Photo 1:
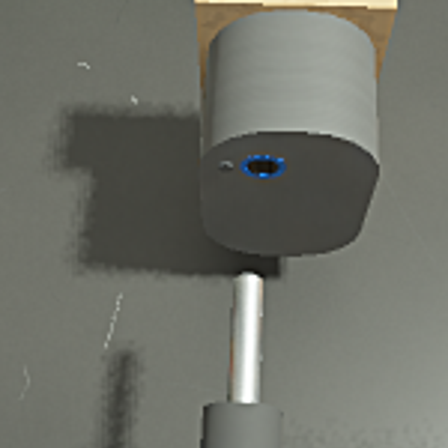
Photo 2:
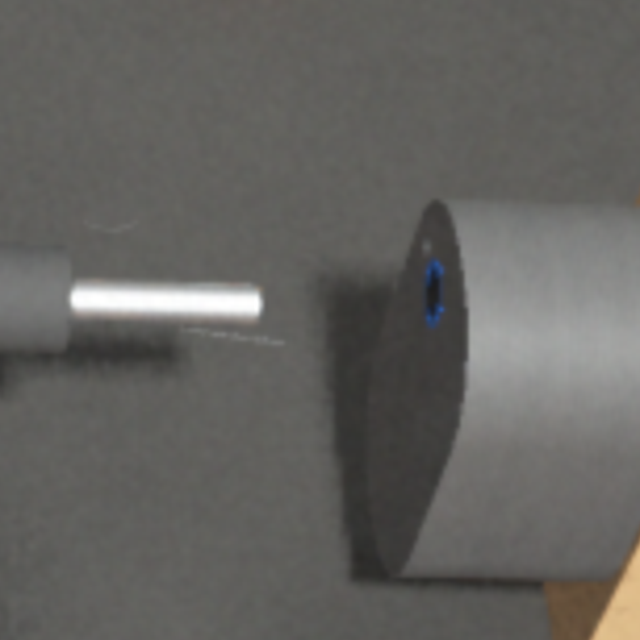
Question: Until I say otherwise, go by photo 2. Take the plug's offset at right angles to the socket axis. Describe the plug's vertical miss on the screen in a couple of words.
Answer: Too far down

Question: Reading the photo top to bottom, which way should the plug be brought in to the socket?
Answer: Toward the top

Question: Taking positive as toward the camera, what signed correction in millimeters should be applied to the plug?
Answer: +4.4 mm

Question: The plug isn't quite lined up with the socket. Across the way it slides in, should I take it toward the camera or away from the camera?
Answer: toward

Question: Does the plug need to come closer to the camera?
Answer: Yes.
